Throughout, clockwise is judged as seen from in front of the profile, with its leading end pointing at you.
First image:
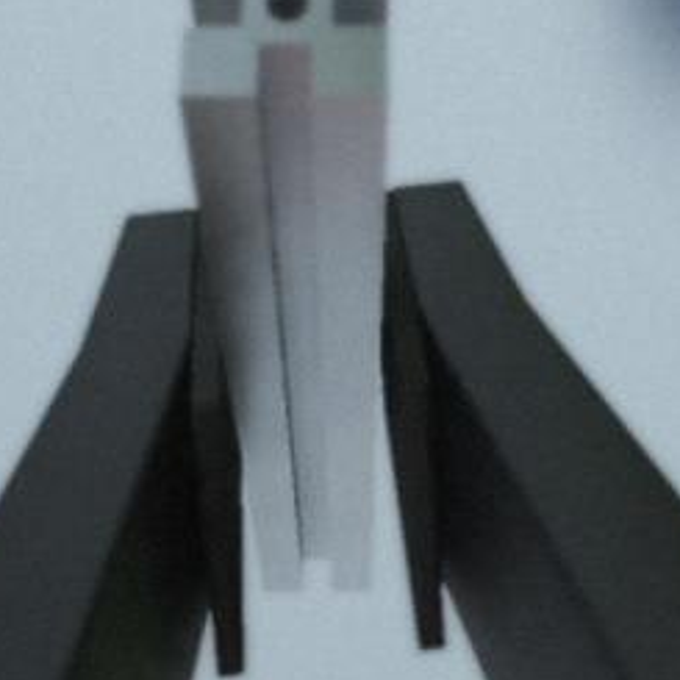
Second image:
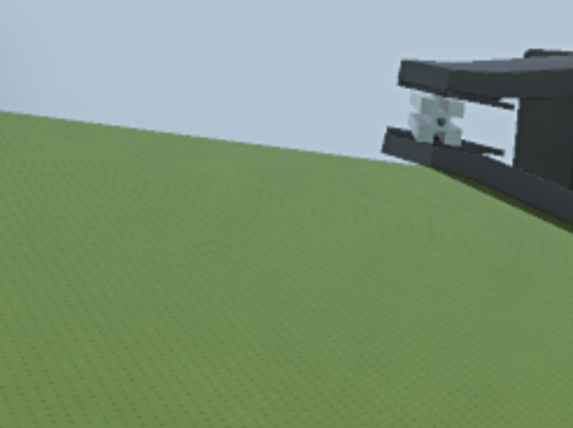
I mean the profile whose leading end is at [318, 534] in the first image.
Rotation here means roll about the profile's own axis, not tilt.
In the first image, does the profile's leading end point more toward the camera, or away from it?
Away

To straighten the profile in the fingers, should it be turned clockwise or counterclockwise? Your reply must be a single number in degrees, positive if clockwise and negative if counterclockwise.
+6
